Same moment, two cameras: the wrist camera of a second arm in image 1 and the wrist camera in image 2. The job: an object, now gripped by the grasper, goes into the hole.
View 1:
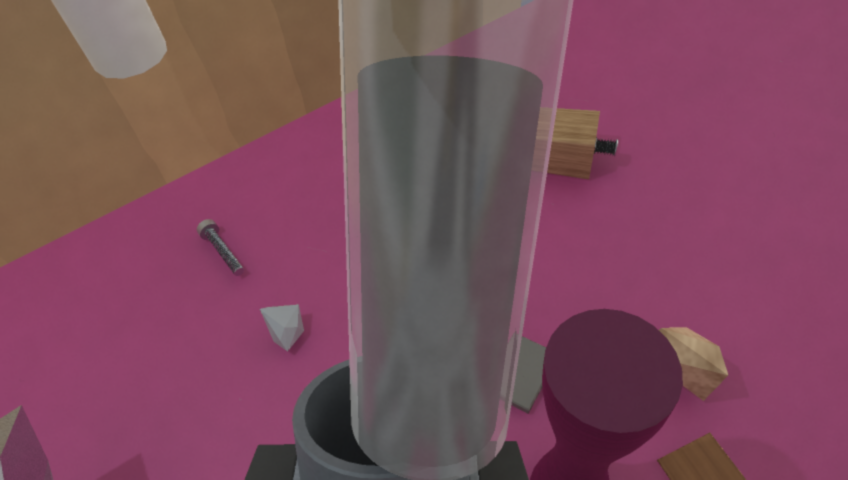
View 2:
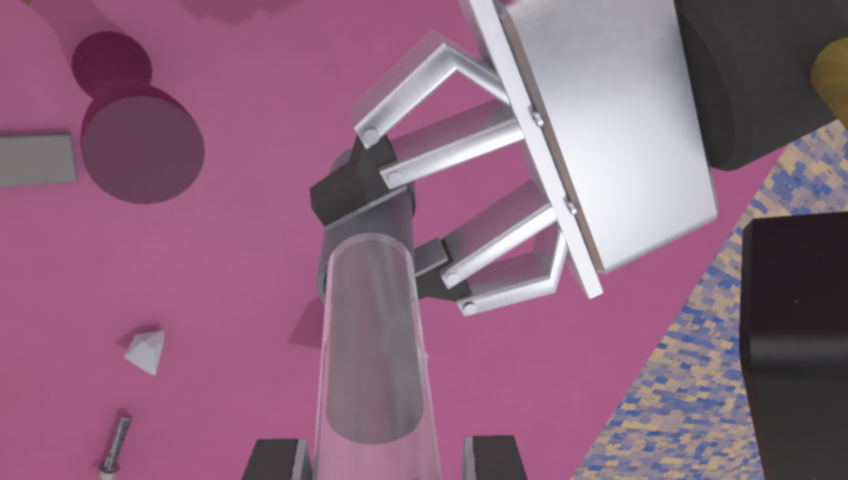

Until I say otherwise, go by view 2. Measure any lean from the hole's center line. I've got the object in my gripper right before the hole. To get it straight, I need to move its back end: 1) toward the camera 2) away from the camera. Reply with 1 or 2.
2
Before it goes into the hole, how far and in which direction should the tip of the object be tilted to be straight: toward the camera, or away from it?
5° toward the camera
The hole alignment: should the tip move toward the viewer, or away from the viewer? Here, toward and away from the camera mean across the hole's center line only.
Away
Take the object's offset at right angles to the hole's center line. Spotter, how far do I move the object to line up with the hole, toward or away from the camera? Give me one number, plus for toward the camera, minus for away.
-9.4 mm
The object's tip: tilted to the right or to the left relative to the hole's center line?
Left
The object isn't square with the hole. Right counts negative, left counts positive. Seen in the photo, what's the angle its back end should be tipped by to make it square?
2°
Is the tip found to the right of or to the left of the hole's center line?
Right
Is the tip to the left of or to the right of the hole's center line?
Right
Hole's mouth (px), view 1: (382, 405)
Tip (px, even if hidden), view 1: (429, 420)
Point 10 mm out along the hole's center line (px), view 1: (379, 356)
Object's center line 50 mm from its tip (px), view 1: (448, 105)
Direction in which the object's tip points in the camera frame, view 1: [-0.03, 0.87, 0.50]
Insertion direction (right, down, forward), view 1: [0.01, 0.90, 0.43]
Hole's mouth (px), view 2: (366, 287)
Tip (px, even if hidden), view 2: (370, 267)
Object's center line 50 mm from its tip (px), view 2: (374, 400)
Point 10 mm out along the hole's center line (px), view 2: (365, 310)
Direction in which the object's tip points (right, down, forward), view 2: [-0.08, -0.53, 0.85]
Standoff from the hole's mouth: 2.0 mm
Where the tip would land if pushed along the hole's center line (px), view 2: (371, 262)
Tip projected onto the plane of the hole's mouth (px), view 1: (429, 429)
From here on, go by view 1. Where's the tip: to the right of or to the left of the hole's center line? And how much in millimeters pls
Right, 7.4 mm
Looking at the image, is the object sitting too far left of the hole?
No
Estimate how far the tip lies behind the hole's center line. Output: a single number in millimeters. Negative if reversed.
-5.9
